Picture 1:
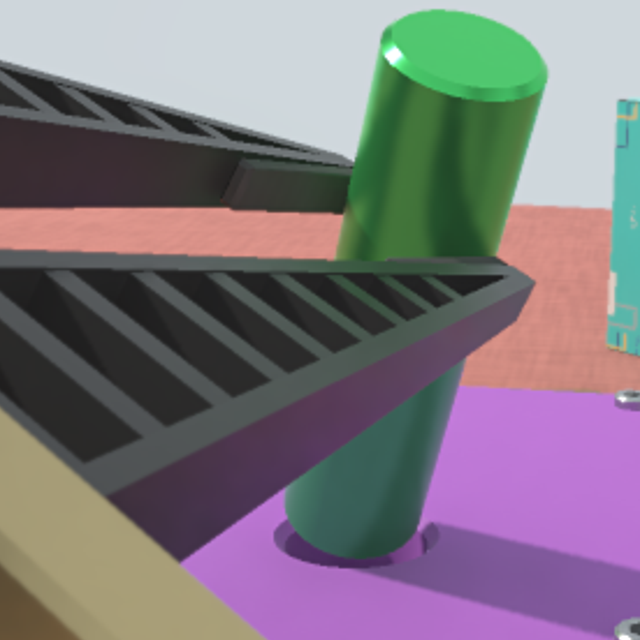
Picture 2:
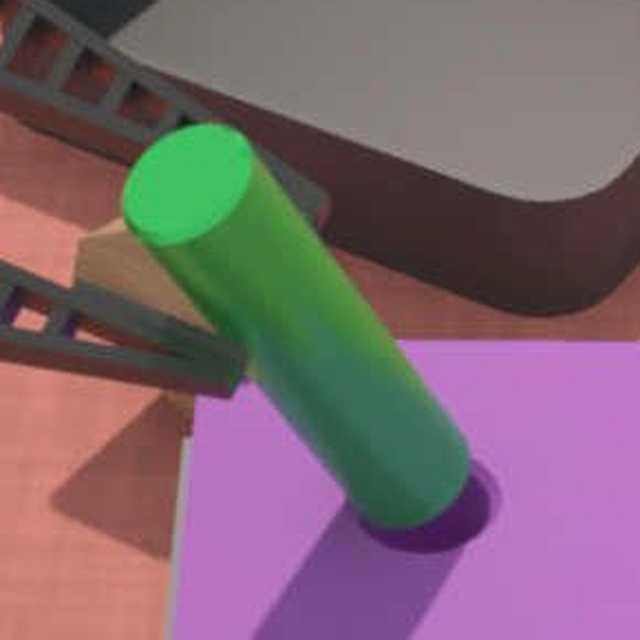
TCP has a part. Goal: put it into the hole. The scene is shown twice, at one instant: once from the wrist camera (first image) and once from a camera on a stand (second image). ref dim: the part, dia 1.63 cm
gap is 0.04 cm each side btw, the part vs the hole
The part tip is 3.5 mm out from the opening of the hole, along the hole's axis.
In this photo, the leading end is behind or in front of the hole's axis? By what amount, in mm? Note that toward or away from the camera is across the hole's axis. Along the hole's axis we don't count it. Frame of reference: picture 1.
1.1 mm in front
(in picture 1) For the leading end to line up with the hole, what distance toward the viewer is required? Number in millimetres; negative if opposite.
-1.1
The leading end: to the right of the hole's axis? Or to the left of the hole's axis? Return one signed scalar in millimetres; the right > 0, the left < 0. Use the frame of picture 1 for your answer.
-0.7
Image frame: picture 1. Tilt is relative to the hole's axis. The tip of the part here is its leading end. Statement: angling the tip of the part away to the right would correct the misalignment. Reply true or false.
true
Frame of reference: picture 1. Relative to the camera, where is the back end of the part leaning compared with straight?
Toward the camera
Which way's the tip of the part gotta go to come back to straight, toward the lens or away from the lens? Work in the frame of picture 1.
Toward
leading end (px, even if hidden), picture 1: (351, 509)
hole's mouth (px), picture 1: (356, 534)
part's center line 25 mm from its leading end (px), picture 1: (391, 351)
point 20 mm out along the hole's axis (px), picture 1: (360, 371)
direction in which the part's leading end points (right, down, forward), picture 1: [-0.23, 0.82, 0.53]
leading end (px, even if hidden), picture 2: (413, 474)
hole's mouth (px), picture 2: (422, 498)
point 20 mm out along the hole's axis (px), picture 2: (422, 374)
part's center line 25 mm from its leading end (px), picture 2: (328, 366)
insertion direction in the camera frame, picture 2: [0.03, 0.84, 0.54]
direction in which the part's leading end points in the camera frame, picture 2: [0.44, 0.62, 0.65]
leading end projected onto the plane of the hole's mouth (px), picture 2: (413, 495)
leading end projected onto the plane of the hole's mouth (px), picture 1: (351, 537)
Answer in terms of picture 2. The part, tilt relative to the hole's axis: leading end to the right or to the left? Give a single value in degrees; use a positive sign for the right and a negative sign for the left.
23.5
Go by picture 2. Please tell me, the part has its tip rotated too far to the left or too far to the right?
Too far to the right.
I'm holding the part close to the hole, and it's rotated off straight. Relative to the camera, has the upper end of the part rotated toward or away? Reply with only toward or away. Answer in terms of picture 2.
toward
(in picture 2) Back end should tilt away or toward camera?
away
